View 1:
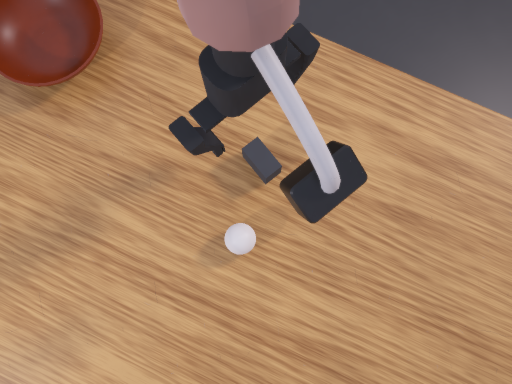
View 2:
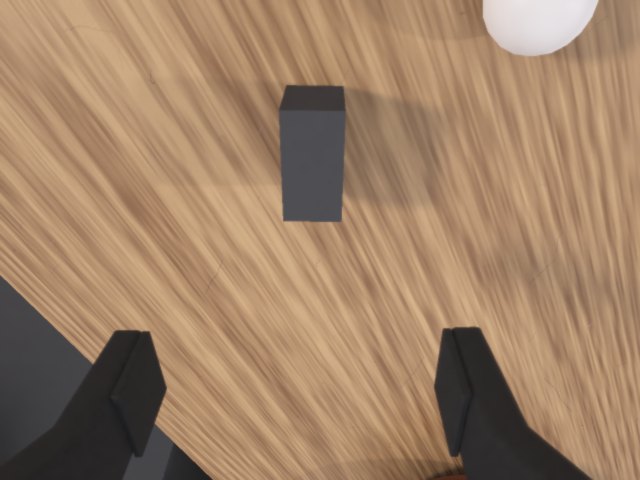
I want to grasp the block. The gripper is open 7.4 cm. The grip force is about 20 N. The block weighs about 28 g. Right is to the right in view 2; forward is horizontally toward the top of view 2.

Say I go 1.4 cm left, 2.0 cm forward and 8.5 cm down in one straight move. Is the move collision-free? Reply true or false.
true
